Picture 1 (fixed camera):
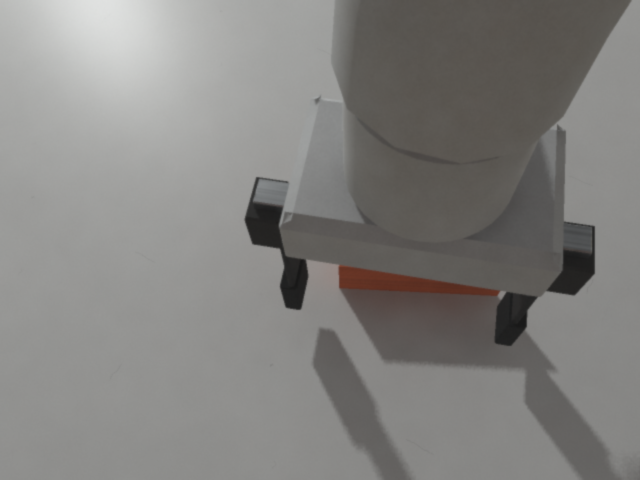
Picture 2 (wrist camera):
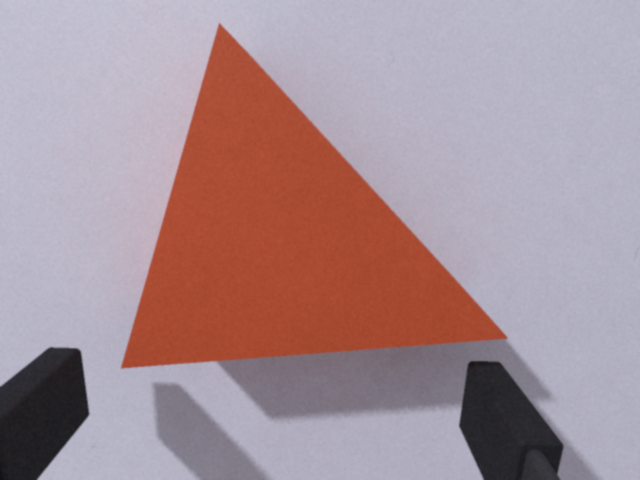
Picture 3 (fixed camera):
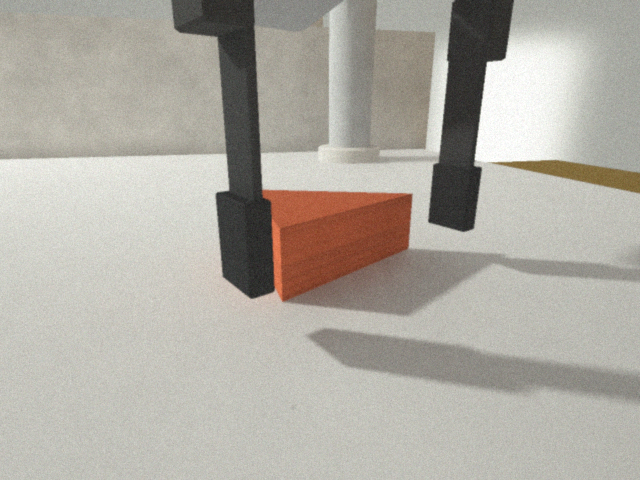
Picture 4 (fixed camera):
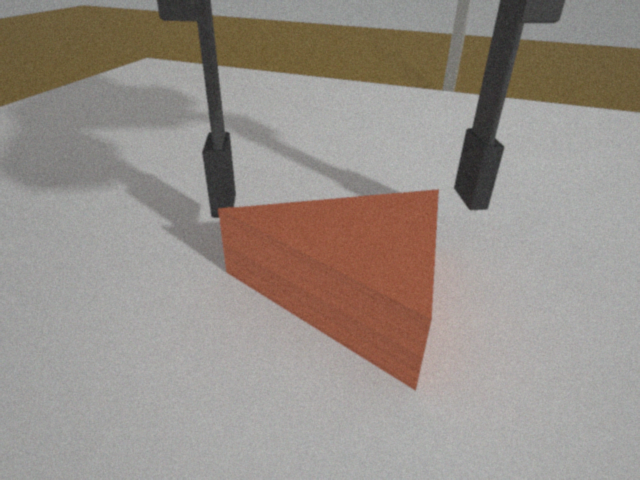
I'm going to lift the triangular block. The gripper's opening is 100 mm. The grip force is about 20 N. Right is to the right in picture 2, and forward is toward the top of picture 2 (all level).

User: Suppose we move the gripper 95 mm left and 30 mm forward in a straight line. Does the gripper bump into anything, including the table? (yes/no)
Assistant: yes
